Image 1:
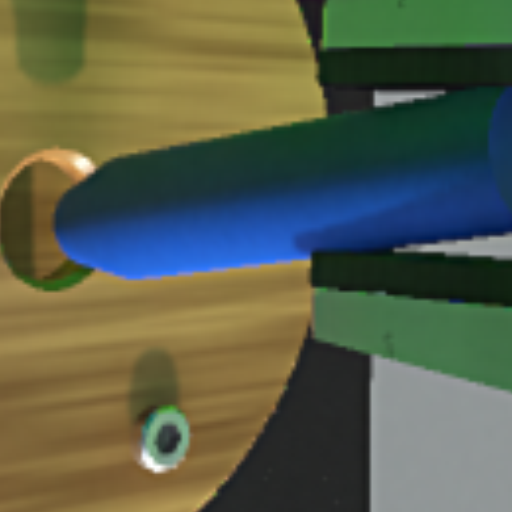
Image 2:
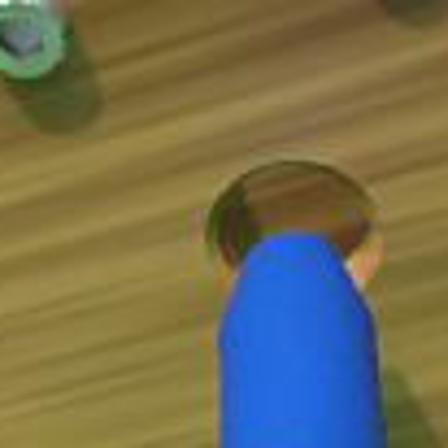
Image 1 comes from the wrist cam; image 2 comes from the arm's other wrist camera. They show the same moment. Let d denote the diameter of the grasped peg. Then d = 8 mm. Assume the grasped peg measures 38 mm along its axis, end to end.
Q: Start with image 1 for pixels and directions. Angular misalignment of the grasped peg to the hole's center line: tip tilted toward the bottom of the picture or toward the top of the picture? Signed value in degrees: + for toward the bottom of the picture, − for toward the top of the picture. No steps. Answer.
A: 8
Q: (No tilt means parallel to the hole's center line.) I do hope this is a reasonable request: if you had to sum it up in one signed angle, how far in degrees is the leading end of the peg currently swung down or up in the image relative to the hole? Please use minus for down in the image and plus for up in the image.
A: -8°
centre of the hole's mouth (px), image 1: (55, 220)
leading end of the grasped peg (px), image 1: (86, 224)
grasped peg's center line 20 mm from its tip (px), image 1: (299, 191)
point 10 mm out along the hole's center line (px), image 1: (153, 227)
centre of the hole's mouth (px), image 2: (294, 240)
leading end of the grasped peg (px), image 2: (293, 271)
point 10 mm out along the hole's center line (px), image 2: (292, 349)
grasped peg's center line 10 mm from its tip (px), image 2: (300, 407)
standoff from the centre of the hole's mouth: 3.2 mm
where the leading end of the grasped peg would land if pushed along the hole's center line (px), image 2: (293, 237)
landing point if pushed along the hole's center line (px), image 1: (55, 222)
